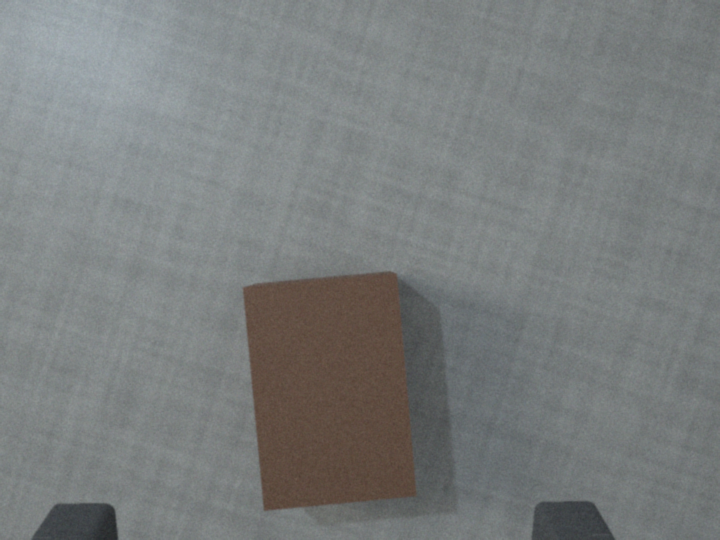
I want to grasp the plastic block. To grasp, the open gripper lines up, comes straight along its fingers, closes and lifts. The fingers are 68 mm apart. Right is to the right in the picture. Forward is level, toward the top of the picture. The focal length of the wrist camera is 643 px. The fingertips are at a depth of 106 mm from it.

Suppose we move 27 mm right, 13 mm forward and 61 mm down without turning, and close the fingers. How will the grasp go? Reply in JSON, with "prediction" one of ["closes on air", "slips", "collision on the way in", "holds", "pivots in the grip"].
{"prediction": "collision on the way in"}

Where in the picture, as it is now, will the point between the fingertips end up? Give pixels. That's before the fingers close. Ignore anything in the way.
(439, 381)
